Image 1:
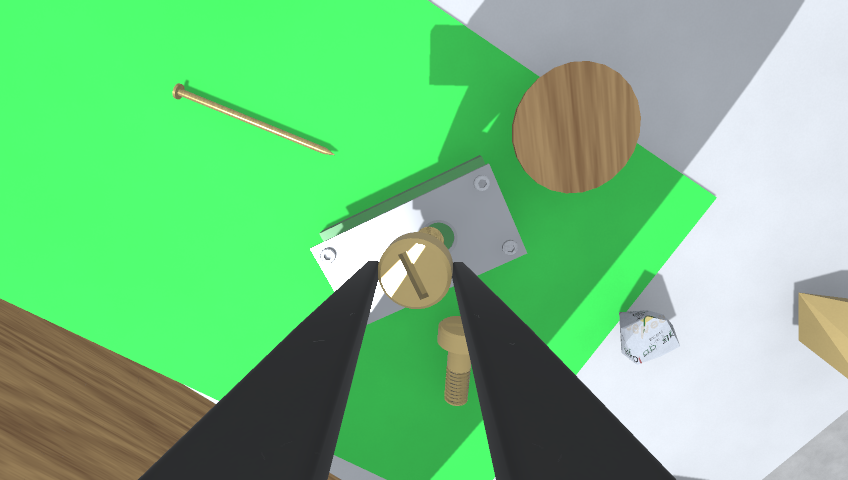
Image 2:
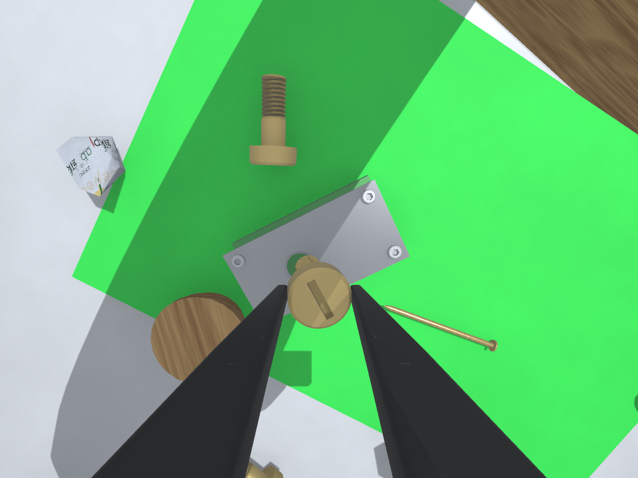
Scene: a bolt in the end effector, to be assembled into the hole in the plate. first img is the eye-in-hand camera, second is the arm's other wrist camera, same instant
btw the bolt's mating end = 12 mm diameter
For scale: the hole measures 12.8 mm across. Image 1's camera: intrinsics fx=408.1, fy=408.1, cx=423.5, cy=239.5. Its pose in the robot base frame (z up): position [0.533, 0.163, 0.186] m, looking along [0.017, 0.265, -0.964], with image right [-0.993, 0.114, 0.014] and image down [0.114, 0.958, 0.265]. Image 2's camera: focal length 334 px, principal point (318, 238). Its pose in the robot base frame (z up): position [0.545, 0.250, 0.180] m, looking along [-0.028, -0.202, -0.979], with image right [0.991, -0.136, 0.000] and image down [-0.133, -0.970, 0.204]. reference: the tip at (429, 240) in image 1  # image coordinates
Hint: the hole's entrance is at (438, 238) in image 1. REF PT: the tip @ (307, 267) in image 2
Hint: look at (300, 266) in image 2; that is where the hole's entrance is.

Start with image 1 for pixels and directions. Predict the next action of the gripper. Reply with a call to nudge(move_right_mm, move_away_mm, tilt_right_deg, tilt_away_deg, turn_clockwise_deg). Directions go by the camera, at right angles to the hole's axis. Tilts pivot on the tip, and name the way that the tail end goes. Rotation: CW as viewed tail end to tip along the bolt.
nudge(3.7, 0.2, 8, 1, 0)
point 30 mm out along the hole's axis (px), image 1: (442, 262)
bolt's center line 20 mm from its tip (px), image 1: (422, 255)
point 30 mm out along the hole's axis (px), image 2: (295, 289)
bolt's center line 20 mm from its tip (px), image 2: (313, 281)
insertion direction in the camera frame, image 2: [0.00, -0.20, 0.98]
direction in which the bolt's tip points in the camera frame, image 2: [-0.14, -0.20, 0.97]
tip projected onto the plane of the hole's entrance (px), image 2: (307, 266)
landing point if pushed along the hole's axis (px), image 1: (429, 239)
